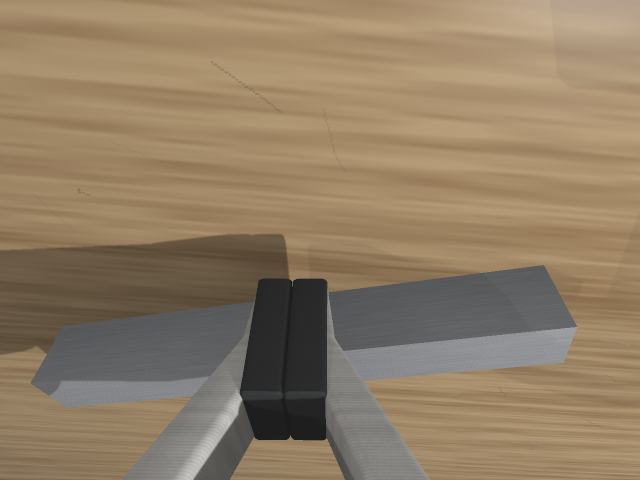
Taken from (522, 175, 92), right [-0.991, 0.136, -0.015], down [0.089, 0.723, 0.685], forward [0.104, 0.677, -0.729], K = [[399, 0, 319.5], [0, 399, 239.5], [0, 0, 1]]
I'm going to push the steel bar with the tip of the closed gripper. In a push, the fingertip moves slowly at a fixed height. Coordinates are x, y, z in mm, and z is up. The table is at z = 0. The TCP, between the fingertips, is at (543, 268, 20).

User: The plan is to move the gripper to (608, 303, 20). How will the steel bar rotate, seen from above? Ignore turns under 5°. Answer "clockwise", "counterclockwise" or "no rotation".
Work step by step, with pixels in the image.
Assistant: The push goes from (295, 307) to (139, 377).
In the image, it goes mostly left.
The center of mass is at (285, 342). Projected to the push's height, it's at (283, 361).
The push's line passes above the center of mass.
Pushing left, above the center of mass, turns it counterclockwise.
Answer: counterclockwise

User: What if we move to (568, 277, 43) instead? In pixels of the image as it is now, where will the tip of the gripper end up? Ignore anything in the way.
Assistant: (207, 400)

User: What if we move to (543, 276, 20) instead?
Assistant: (299, 322)

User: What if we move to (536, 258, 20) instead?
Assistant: (313, 284)

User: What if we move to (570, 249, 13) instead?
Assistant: (189, 254)
